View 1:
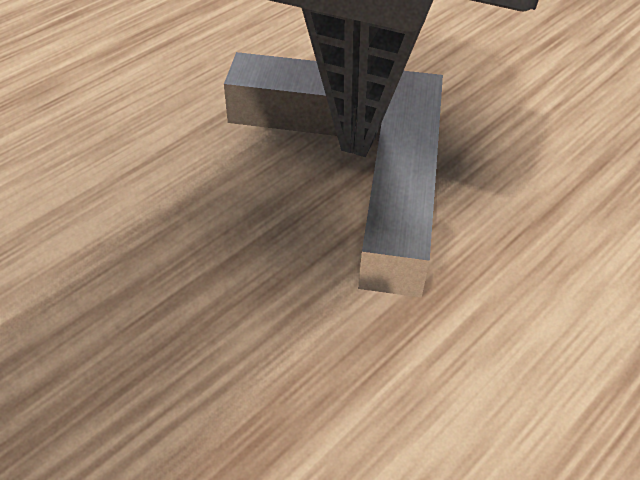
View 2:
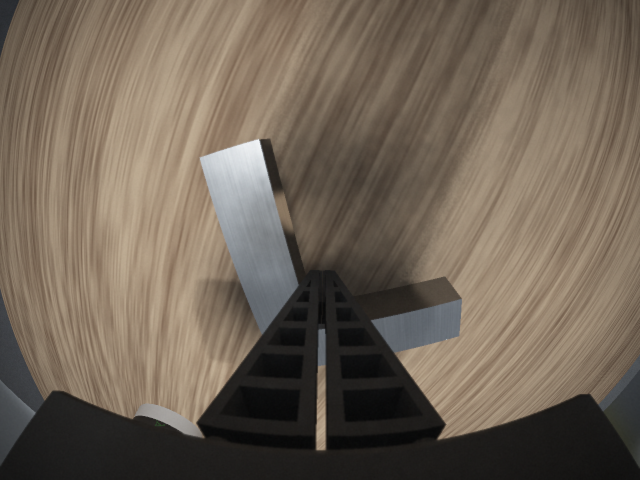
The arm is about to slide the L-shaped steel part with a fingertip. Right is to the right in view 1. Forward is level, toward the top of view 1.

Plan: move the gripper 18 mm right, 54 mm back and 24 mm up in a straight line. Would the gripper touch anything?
Yes
